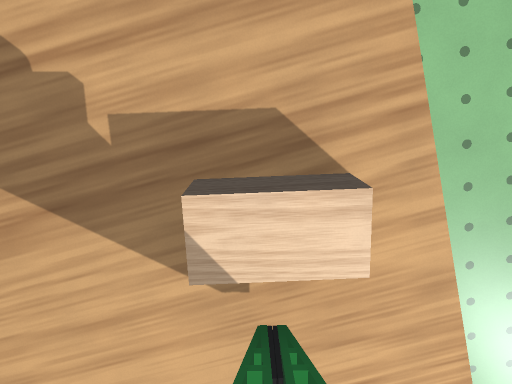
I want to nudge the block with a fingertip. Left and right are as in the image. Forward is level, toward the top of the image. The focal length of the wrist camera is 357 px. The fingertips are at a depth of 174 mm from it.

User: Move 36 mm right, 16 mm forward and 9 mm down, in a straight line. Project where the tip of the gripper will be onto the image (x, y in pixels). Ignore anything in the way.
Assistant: (342, 289)

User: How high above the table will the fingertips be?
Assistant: 7 mm

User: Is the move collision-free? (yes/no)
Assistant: yes

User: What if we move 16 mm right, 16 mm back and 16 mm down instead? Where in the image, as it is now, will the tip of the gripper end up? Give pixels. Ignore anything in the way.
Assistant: (299, 337)
